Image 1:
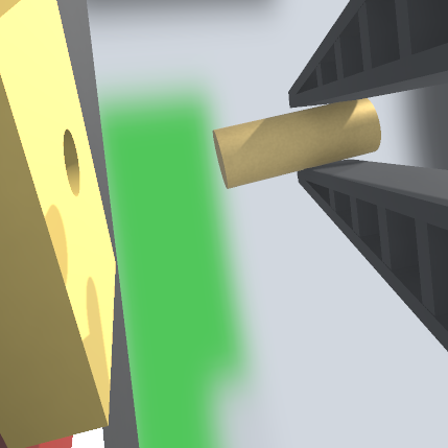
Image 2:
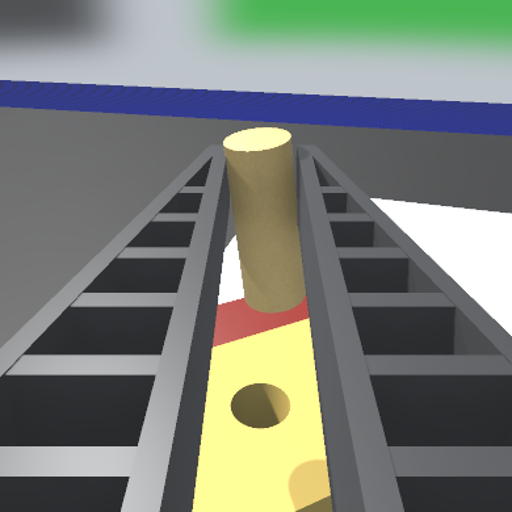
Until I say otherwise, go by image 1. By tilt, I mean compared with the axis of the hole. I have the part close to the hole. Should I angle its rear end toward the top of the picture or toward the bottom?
Bottom
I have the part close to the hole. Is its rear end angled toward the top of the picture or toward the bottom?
Top
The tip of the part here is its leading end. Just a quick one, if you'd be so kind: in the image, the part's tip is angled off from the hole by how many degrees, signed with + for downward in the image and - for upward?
+6°
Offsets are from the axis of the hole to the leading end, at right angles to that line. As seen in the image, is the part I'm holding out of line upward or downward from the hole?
downward
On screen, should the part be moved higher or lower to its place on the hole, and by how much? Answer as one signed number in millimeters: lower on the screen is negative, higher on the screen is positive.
+3.9 mm
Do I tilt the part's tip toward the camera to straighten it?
Yes.
